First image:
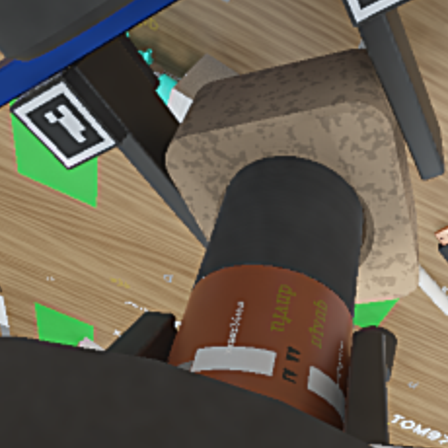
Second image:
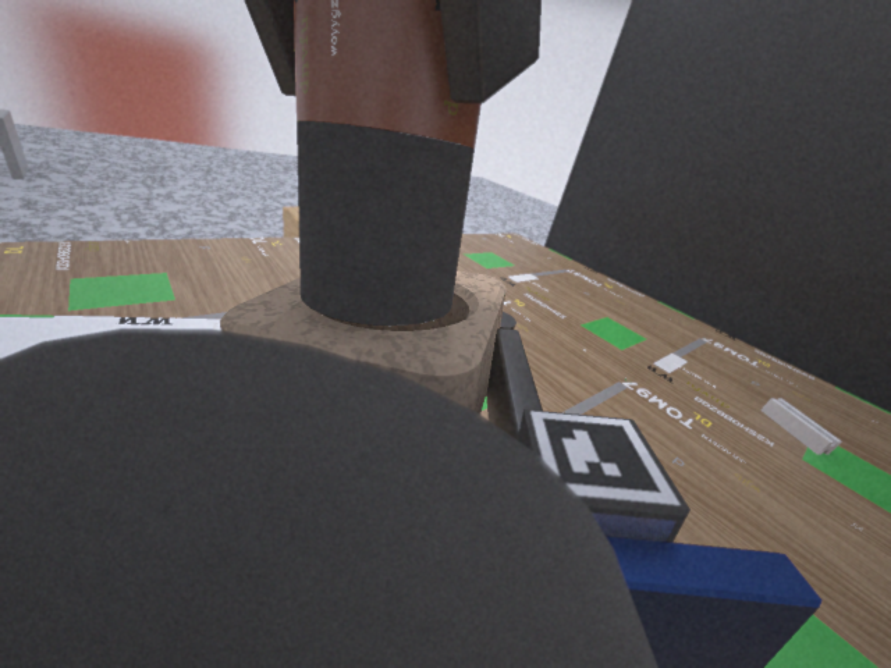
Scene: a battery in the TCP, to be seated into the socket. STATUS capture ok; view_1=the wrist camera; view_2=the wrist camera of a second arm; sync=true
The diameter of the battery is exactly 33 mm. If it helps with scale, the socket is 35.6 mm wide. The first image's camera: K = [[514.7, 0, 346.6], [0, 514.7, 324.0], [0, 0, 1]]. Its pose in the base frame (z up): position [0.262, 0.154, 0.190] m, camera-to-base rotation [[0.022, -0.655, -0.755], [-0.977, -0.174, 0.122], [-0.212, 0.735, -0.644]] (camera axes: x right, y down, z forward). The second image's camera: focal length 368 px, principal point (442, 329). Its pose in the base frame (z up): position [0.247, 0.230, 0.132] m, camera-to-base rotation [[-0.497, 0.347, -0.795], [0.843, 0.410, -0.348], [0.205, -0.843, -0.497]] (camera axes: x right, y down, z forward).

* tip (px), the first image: (294, 214)
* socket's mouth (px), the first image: (295, 231)
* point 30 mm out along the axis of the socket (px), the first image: (278, 323)
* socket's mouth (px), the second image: (396, 295)
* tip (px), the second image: (378, 297)
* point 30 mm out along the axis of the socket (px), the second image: (400, 157)
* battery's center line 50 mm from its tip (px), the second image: (396, 23)
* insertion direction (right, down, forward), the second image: [-0.08, 0.90, 0.42]
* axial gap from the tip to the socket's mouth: 1 mm
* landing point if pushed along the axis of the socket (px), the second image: (378, 302)
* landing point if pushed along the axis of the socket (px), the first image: (295, 211)

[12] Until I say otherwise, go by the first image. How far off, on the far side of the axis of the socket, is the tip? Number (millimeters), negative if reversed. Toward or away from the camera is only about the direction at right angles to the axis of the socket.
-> -6

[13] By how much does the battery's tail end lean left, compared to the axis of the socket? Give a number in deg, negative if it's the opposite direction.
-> 1

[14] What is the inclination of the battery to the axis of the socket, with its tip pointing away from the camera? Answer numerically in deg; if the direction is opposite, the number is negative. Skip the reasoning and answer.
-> -3

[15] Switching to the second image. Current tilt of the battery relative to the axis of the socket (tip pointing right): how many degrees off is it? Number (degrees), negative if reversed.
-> -3

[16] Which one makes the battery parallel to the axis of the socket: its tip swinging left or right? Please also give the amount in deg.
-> right, 3 deg
